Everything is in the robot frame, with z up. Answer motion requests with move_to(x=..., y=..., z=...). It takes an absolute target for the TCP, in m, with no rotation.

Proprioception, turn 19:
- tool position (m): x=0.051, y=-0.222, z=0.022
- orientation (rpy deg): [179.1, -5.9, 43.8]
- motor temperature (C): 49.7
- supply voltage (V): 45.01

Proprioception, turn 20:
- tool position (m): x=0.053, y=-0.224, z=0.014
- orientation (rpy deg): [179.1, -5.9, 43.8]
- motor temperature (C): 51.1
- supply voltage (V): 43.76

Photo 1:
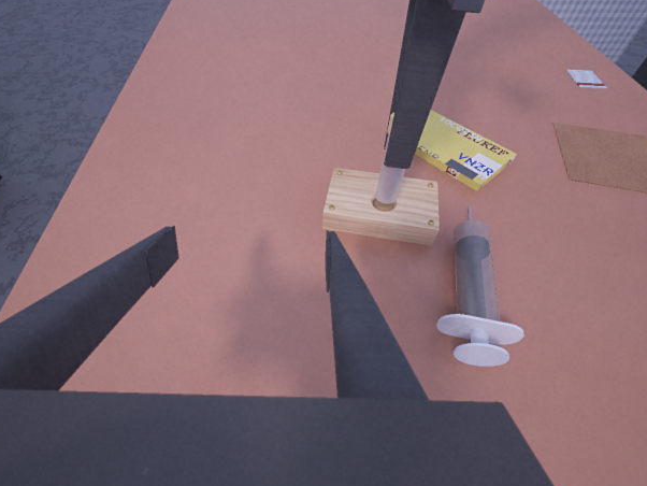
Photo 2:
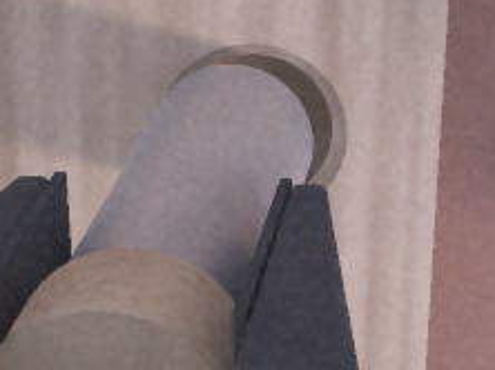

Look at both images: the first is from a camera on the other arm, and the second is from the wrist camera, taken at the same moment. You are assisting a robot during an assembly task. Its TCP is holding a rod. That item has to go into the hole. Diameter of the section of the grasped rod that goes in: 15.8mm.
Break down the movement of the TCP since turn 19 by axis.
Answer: x=0.002, y=-0.002, z=-0.008
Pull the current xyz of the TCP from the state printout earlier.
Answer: x=0.053, y=-0.224, z=0.014
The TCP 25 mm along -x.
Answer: move_to(x=0.028, y=-0.224, z=0.014)
